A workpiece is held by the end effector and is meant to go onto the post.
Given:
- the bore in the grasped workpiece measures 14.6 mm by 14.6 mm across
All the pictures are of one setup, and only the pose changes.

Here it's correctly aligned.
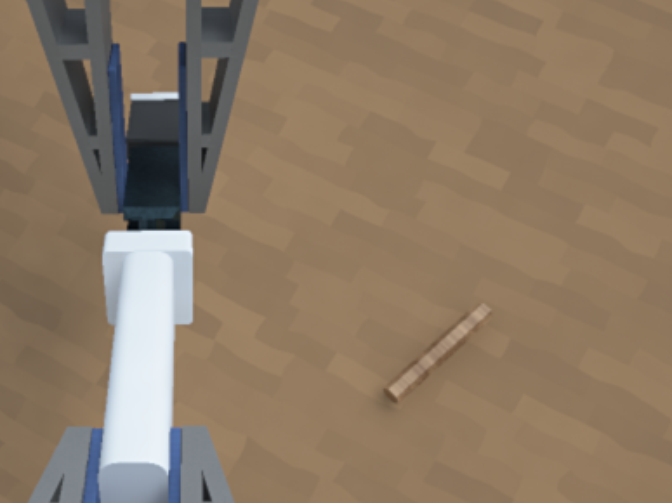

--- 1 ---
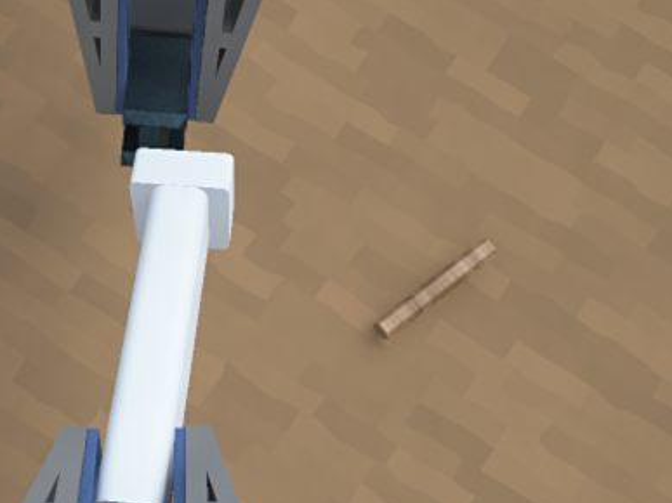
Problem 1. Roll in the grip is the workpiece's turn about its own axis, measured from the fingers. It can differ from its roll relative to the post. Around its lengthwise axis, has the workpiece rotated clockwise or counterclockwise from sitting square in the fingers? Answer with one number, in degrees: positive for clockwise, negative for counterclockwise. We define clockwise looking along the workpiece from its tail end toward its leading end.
-2

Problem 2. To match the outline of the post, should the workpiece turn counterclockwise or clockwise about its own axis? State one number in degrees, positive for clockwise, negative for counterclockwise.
6

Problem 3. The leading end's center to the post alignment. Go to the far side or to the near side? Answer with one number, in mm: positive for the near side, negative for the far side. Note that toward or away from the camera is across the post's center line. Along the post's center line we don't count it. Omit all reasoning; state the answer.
1.6

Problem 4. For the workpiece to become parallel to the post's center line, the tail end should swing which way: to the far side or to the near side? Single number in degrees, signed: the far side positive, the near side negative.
-16

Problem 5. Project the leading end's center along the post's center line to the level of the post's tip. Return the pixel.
(187, 154)

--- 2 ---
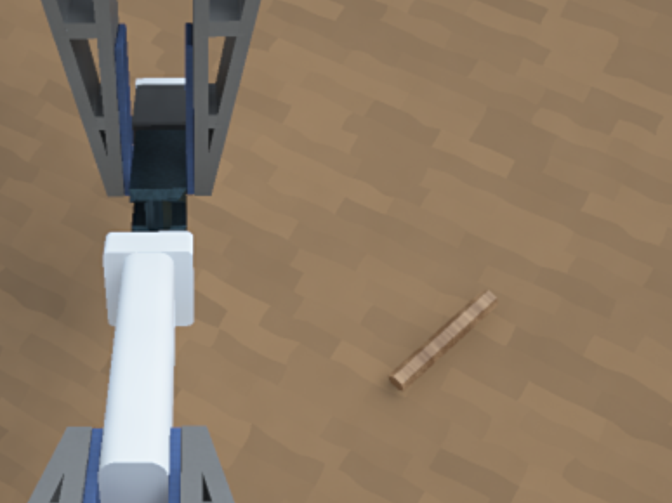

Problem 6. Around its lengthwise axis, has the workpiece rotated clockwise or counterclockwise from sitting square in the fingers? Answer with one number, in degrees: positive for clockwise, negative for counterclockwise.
0

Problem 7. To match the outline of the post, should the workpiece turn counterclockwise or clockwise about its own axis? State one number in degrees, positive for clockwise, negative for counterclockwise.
0

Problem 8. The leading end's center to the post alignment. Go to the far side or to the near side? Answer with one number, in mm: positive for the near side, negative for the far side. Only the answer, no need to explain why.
4.1

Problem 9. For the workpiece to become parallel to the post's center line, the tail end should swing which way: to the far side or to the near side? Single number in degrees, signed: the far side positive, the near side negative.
0

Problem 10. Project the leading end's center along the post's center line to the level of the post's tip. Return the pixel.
(153, 233)

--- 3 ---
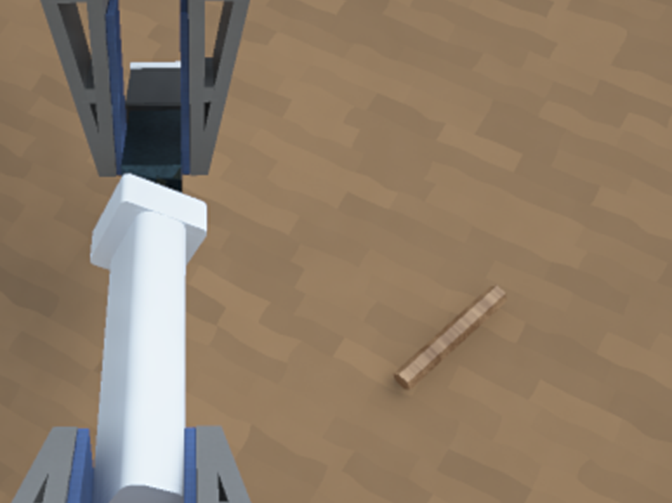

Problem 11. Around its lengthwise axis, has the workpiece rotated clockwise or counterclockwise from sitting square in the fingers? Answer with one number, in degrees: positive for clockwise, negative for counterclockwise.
27

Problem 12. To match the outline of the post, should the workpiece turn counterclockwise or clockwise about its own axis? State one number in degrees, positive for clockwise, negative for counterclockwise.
-27

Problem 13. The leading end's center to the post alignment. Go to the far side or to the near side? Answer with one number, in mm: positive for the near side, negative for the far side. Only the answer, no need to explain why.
-0.3

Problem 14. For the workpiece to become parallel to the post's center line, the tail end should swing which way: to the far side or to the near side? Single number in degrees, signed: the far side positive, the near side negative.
-14

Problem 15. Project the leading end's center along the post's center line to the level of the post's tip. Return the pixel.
(150, 195)

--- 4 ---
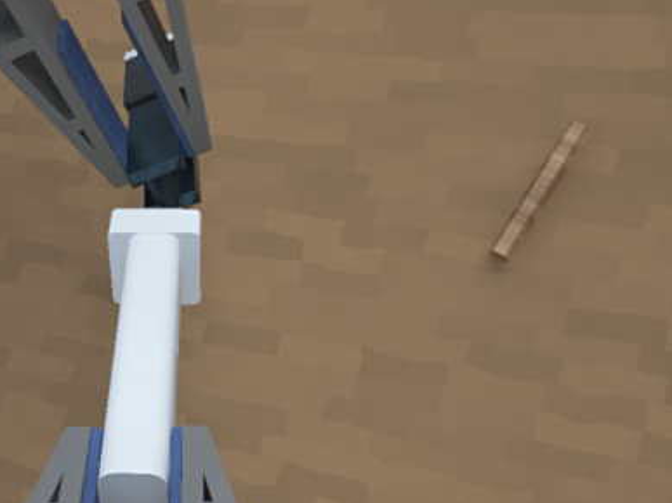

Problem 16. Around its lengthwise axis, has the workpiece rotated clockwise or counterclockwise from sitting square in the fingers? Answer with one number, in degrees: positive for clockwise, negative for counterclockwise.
0

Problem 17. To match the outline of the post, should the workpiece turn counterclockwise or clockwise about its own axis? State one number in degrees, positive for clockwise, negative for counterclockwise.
-23

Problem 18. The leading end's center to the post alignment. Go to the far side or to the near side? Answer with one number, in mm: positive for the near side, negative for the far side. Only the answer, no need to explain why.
2.7

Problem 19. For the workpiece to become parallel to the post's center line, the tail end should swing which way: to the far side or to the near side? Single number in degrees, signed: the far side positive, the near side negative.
-2

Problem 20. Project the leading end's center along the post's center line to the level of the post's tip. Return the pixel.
(157, 204)
